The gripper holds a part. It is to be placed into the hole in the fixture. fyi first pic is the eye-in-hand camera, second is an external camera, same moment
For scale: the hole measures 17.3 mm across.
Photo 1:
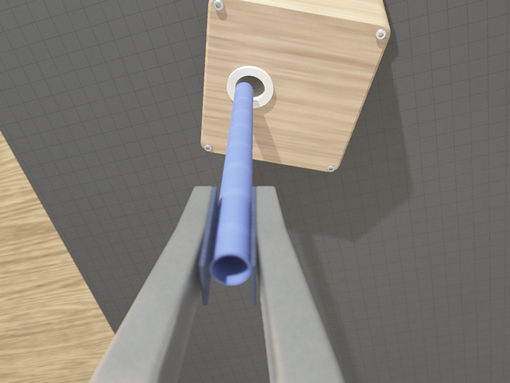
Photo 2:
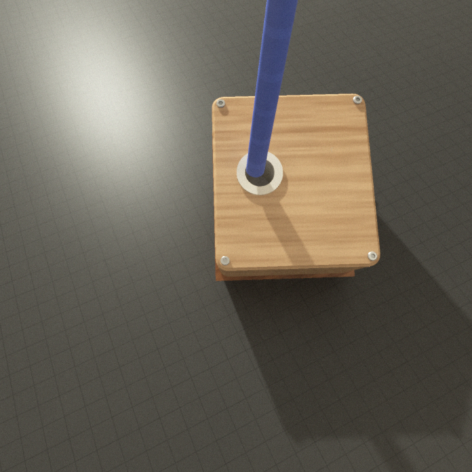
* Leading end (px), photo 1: (244,91)
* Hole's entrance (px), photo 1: (249,88)
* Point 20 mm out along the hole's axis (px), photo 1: (246,109)
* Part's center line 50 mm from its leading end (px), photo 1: (241,122)
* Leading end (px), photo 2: (255,169)
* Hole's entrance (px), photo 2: (259,172)
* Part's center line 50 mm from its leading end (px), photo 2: (266,101)
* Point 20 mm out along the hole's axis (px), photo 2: (262,159)
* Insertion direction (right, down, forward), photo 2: [-0.01, 0.17, 0.99]
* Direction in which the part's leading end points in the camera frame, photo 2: [-0.05, 0.46, 0.89]
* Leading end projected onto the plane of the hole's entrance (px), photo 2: (254,172)
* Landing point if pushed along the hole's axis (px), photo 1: (244,87)

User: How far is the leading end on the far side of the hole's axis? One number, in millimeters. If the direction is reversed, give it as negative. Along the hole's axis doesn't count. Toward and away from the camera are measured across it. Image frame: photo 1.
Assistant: 0.0

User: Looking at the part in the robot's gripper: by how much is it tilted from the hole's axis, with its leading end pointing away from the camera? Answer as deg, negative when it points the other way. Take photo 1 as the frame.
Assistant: 18

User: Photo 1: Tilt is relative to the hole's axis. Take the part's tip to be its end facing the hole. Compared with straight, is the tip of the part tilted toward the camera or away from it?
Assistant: The tip is tilted 18° away from the camera.

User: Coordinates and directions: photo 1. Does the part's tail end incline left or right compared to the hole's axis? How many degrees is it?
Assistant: Right, 2°
